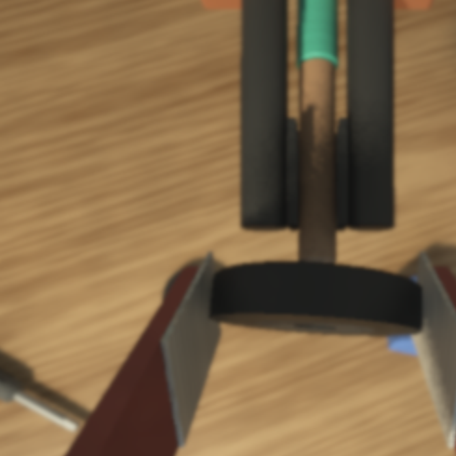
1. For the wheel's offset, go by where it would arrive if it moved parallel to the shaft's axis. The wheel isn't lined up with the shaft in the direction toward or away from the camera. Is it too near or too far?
Too near
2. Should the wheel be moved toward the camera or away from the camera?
away from the camera
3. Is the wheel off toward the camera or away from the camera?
toward the camera
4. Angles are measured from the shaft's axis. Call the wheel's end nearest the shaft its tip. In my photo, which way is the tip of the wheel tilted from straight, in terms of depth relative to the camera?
Away from the camera
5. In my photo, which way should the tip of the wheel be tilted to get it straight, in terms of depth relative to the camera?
Toward the camera
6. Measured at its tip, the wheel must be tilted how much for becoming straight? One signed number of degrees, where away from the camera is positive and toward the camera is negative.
-2.2°
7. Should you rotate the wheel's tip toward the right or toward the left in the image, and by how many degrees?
Toward the left, 3.7°
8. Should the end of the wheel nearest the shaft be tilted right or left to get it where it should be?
left
